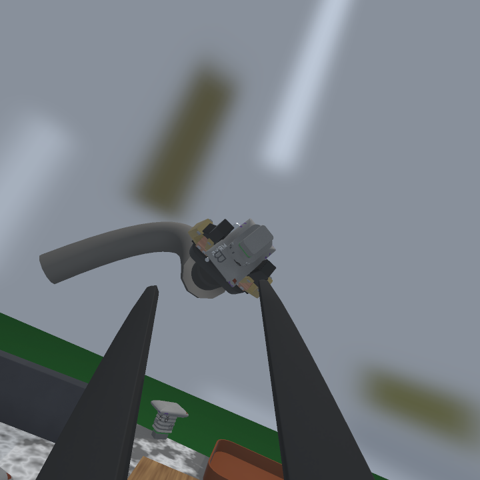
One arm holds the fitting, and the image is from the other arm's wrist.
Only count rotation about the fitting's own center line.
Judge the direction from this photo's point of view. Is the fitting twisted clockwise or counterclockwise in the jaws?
Clockwise
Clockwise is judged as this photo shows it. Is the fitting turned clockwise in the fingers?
Yes
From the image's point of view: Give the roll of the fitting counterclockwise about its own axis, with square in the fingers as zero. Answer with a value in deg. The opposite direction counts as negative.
-9
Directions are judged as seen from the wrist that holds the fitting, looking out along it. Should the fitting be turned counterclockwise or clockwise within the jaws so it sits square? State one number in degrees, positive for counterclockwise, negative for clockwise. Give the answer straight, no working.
-9
